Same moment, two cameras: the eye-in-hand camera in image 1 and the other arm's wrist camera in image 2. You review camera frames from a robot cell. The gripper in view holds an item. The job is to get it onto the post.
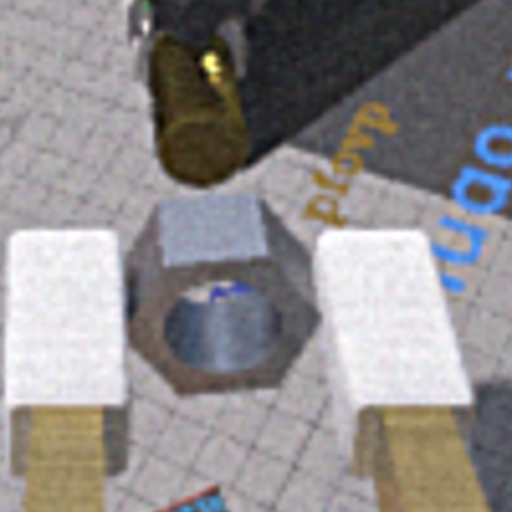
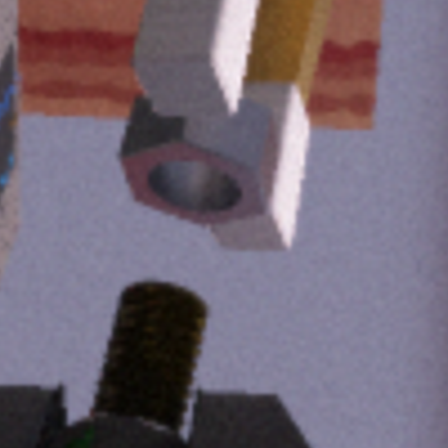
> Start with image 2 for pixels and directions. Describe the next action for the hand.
It's lined up and straight, so push it straight on.
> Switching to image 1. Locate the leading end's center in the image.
(213, 258)
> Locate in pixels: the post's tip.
(202, 154)
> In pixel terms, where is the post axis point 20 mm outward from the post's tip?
(222, 299)
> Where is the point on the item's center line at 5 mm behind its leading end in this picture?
(218, 298)
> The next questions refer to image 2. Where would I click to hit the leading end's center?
(194, 187)
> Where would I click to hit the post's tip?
(165, 301)
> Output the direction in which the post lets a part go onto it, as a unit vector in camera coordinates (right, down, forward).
[-0.15, 0.84, -0.52]
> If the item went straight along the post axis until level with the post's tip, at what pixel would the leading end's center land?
(166, 302)
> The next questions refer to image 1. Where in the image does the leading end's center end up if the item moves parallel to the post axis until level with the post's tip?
(199, 154)
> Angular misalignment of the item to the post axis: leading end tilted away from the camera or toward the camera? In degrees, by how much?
0°
